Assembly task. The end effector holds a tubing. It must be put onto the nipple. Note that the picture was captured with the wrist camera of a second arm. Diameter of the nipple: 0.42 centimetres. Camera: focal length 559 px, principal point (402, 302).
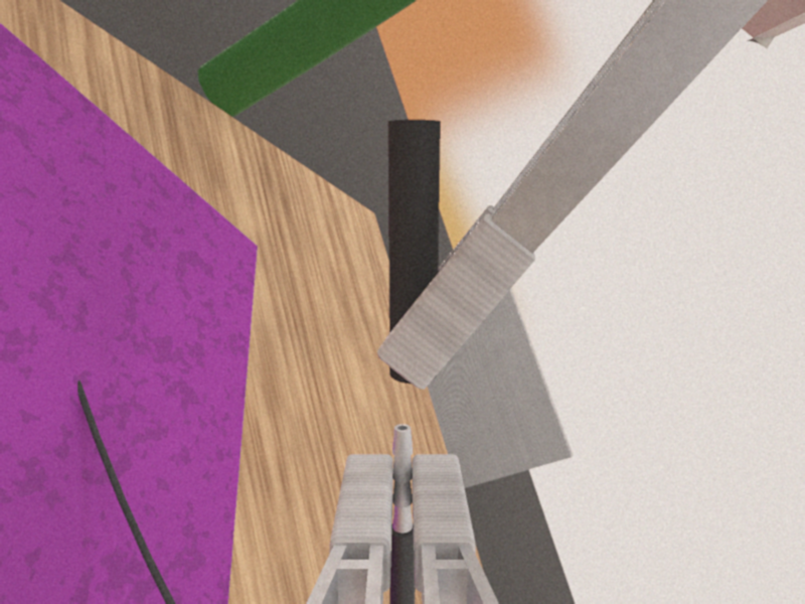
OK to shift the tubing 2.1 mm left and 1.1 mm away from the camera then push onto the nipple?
Yes. It's already straight, so go ahead.
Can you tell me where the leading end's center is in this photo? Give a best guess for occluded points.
(413, 375)
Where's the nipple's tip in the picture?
(402, 427)
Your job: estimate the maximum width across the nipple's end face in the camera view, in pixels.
16 px
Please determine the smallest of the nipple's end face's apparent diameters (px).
7 px
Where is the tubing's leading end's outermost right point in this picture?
(436, 375)
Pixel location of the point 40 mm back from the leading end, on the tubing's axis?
(414, 164)
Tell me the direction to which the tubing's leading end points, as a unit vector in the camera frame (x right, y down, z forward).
[0.00, 0.97, 0.25]
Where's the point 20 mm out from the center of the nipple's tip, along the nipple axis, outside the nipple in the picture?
(402, 333)
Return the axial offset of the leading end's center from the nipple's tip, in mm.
11.8 mm
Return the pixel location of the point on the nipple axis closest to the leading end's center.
(402, 373)
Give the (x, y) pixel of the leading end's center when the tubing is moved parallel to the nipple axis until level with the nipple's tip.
(412, 430)
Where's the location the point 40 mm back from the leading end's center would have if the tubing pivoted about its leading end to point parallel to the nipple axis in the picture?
(414, 164)
